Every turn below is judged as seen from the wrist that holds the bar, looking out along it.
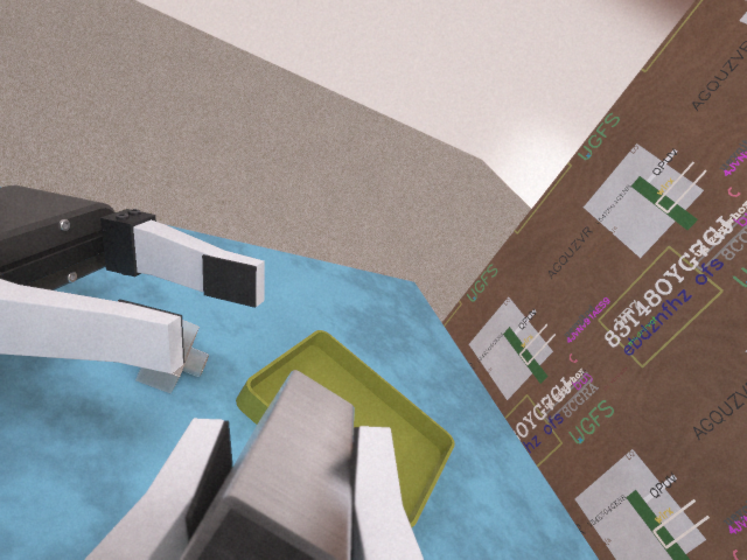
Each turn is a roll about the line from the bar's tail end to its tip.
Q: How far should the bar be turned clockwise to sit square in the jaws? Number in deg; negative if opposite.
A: -30
